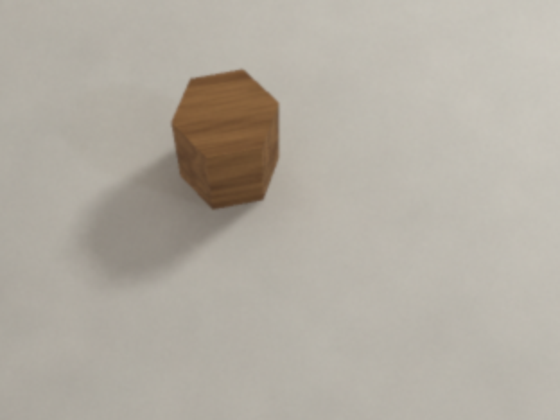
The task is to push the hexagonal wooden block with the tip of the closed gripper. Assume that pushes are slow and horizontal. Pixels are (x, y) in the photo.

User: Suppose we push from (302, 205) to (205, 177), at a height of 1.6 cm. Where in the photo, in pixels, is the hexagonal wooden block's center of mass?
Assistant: (227, 140)

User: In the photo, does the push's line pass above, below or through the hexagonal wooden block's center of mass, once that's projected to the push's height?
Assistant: Below it

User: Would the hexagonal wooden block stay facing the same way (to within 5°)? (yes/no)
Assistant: no
